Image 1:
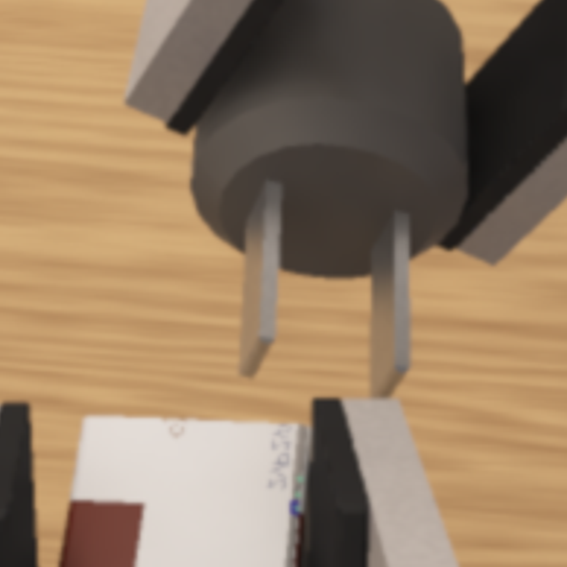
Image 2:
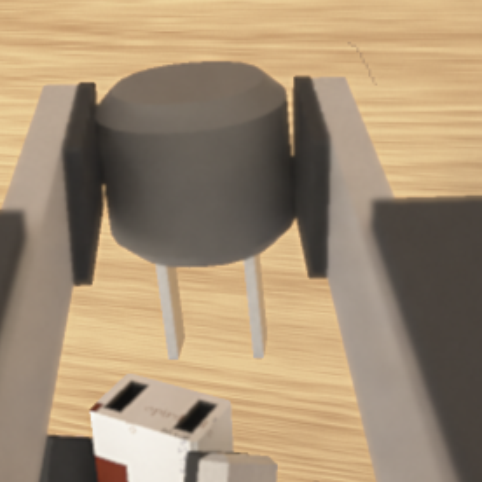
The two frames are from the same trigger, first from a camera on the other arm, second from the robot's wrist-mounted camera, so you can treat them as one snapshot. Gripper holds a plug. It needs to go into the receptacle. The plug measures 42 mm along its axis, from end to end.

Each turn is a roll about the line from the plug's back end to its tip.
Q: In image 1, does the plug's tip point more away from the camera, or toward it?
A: toward

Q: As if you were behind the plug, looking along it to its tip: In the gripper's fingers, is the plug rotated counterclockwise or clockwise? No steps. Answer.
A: clockwise

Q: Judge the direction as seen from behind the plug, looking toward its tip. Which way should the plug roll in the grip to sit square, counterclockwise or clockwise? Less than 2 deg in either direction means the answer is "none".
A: counterclockwise
